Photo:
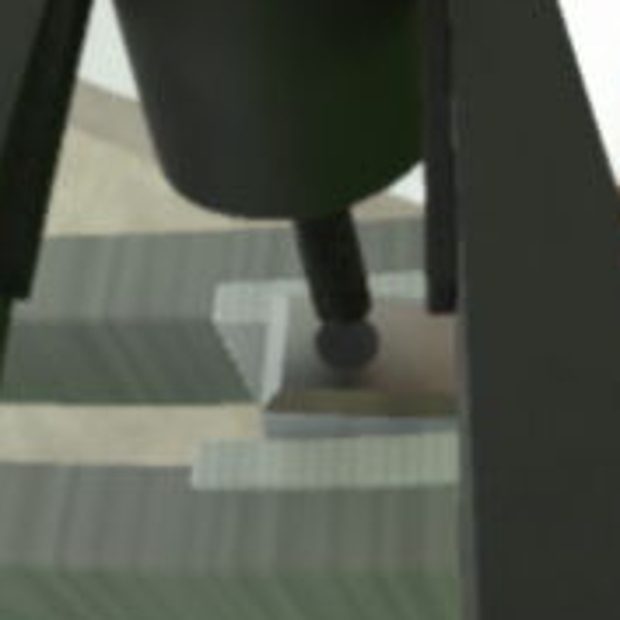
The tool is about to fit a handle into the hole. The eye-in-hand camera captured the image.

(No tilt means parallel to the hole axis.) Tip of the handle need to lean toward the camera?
No

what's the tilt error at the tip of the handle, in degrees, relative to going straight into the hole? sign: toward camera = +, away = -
+13°

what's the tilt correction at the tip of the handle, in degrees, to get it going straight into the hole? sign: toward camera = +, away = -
-13°

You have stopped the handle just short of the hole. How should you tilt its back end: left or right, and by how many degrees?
Right, 8°

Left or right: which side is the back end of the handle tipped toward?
Left
